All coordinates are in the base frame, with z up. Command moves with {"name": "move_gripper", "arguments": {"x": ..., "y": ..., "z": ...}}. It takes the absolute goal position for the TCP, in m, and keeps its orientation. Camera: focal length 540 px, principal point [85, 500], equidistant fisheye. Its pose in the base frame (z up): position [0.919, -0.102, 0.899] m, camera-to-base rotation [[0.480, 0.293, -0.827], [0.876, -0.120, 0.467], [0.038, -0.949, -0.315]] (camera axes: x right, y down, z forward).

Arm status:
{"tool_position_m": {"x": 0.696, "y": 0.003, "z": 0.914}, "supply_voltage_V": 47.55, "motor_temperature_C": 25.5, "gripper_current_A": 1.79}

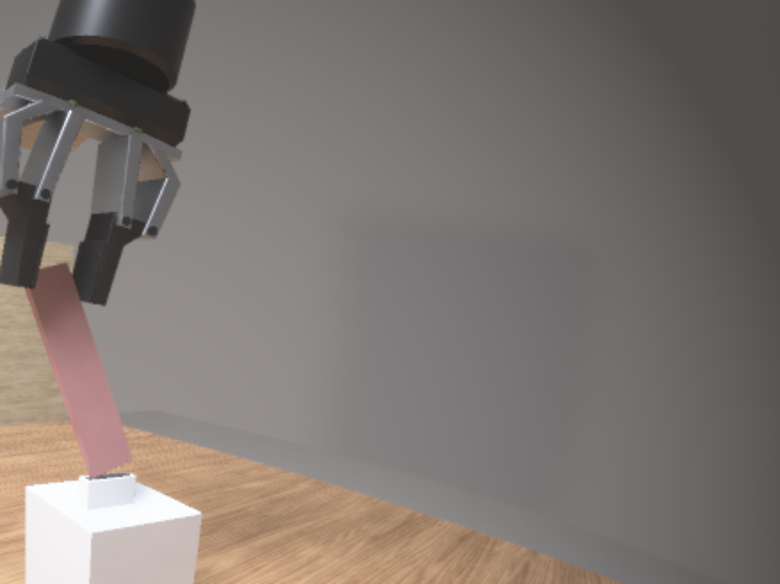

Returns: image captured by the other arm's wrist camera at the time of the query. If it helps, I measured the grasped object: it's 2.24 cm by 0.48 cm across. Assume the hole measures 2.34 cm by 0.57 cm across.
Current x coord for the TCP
0.696 m

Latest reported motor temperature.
25.5 C
